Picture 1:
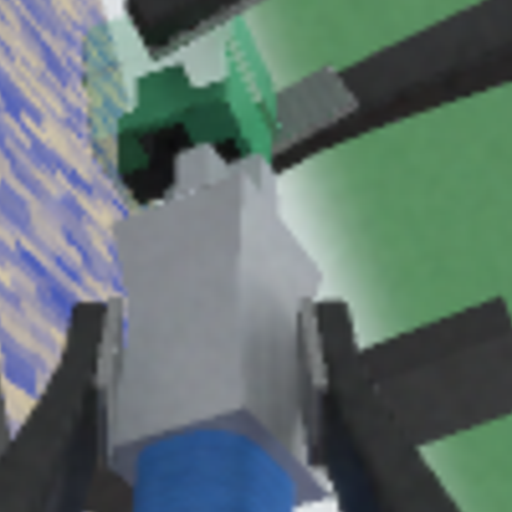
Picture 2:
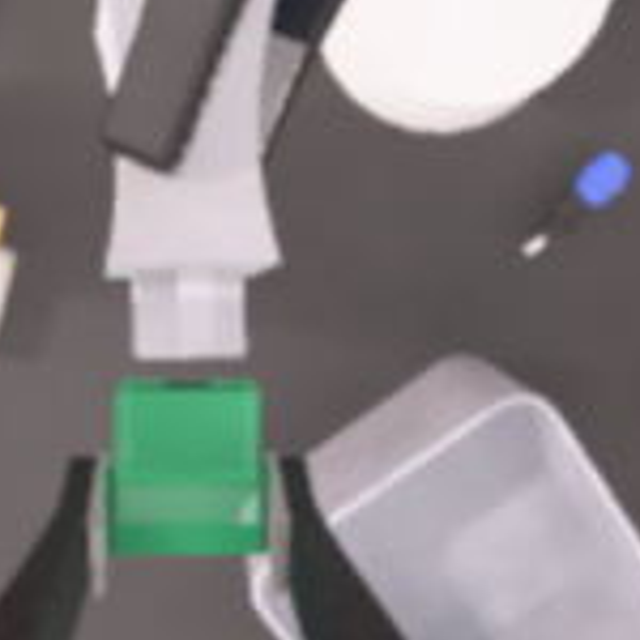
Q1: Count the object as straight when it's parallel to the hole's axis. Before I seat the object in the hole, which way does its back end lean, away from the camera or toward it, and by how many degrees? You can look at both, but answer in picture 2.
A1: Away from the camera, by 3 degrees.

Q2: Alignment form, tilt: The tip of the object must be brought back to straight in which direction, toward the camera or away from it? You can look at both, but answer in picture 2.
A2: The tip must be brought back 3° away from the camera.

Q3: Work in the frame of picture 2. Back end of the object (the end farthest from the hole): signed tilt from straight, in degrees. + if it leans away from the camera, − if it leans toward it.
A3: 3°

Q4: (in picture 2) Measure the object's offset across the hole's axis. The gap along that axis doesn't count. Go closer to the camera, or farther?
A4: Farther.

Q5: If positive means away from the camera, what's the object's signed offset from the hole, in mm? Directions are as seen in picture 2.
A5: -6 mm
